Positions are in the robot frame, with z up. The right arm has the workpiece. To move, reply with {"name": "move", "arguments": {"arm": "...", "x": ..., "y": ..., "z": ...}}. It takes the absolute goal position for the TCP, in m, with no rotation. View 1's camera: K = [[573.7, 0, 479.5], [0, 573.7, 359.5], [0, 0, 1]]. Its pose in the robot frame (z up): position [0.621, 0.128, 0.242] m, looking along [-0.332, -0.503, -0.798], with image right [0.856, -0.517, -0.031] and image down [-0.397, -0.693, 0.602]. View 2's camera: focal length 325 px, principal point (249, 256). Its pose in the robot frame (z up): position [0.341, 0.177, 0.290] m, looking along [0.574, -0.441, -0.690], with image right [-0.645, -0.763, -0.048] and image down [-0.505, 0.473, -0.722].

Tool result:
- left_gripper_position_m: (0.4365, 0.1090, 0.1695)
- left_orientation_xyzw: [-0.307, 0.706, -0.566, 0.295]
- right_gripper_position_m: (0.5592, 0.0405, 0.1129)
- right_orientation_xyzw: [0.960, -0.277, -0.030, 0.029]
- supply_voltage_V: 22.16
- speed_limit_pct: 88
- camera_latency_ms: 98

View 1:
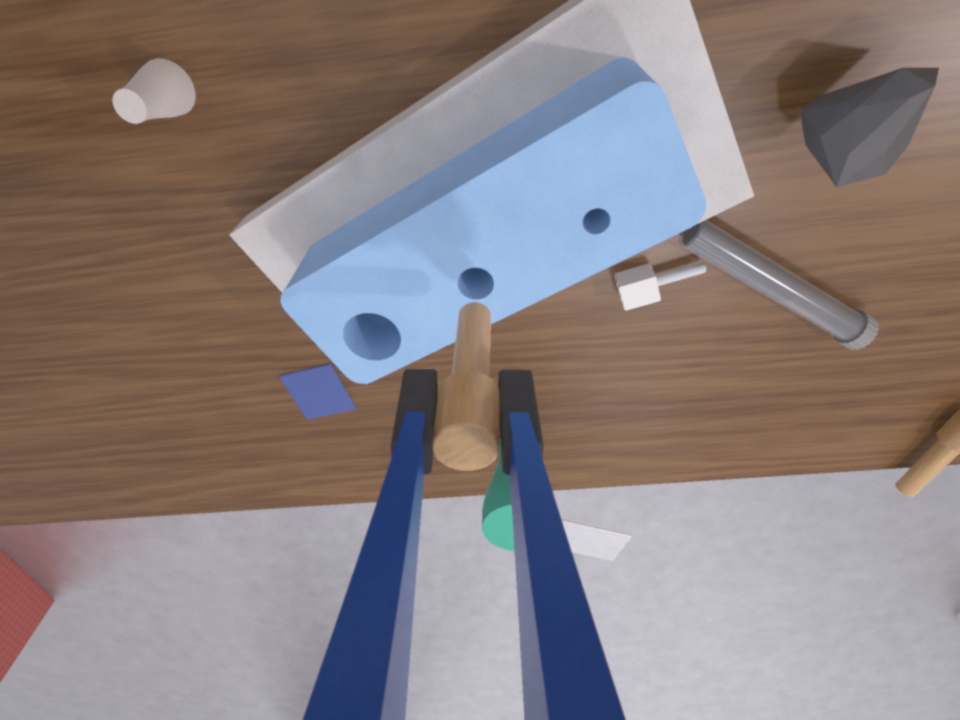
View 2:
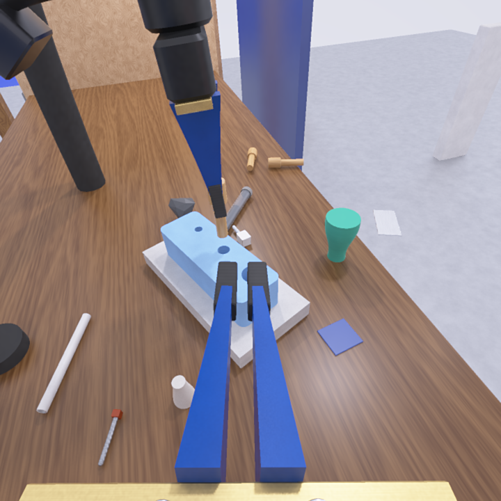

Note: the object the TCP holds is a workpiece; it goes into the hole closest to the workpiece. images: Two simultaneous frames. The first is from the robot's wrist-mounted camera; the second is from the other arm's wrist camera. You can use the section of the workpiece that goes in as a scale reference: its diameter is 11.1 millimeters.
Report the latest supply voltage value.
22.16 V

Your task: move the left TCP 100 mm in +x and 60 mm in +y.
{"name": "move", "arguments": {"arm": "left", "x": 0.5365, "y": 0.1690, "z": 0.1695}}
